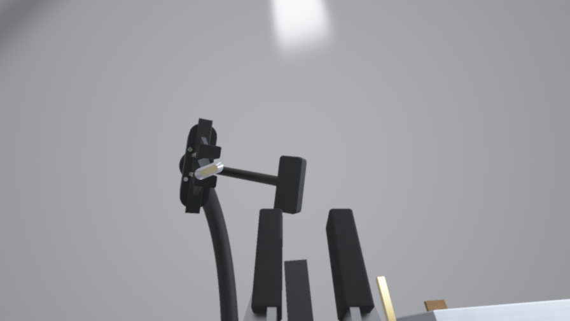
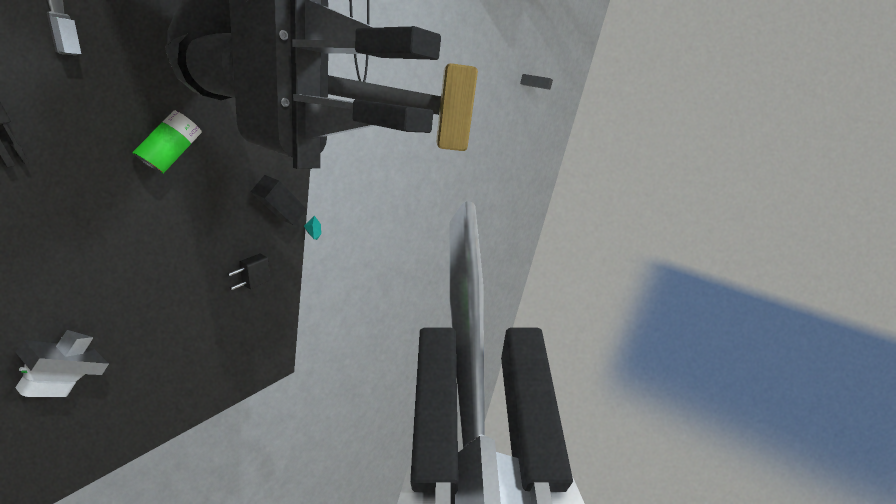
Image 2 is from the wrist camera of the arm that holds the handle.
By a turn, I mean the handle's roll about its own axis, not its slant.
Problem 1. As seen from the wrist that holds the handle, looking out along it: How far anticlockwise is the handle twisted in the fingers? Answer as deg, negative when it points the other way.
-30

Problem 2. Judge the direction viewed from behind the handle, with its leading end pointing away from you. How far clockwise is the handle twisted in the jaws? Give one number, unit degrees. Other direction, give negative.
+30

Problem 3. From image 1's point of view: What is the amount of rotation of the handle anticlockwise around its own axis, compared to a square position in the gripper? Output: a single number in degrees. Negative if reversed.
+30

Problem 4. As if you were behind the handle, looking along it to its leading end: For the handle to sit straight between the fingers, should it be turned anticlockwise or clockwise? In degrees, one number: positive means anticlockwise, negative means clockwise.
+30

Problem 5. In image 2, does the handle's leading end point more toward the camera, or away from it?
Away
